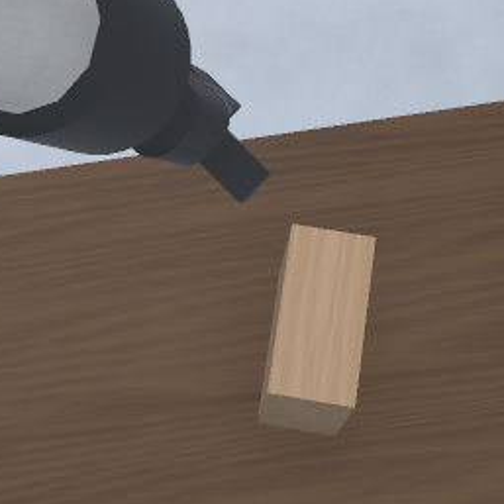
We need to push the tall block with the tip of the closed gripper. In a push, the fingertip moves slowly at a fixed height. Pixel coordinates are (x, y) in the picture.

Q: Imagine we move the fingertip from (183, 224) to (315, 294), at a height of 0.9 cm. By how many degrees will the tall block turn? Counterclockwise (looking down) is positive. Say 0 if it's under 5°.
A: -28
